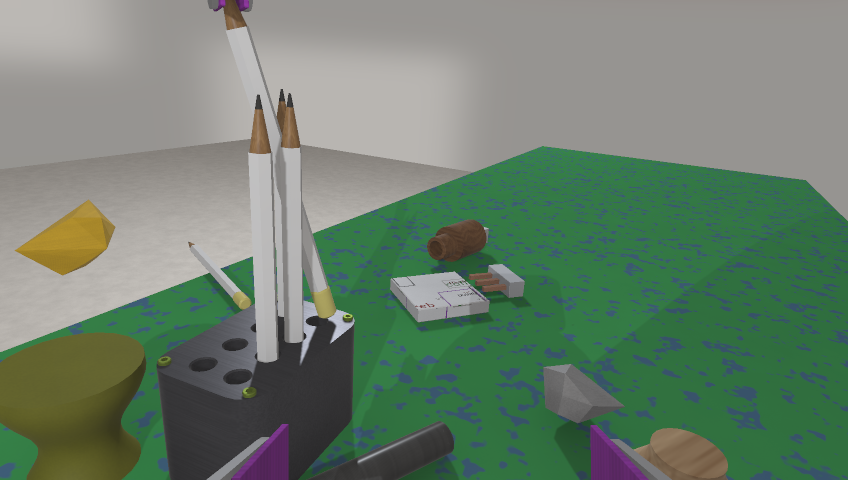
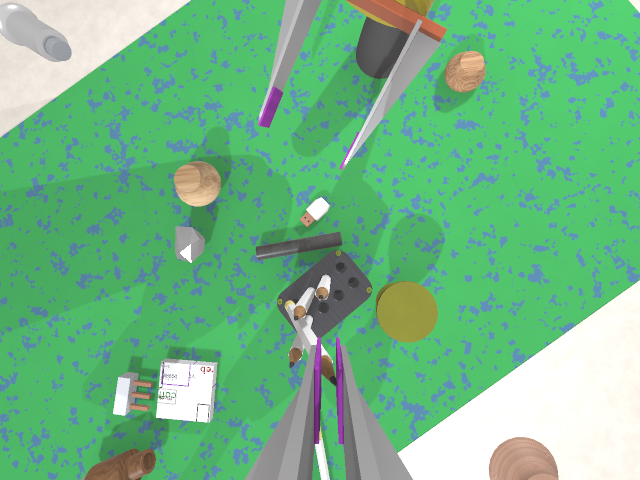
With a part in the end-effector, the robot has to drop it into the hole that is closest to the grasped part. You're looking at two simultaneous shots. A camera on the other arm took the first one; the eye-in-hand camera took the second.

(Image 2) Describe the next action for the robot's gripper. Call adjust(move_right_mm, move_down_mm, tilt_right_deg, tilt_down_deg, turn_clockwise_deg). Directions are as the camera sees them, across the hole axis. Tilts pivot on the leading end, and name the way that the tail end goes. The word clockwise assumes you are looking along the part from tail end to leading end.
adjust(5.0, 0.1, -16, -1, 0)
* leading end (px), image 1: [327, 314]
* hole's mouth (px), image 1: [317, 320]
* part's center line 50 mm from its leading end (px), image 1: [296, 216]
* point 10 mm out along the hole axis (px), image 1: [317, 301]
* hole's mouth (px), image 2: [295, 305]
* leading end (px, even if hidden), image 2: [289, 305]
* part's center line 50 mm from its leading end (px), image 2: [298, 319]
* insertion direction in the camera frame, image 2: [0.05, 0.06, 1.00]
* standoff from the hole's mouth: 2.6 mm
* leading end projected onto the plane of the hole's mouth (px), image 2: [290, 304]
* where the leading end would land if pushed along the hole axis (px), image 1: [327, 319]
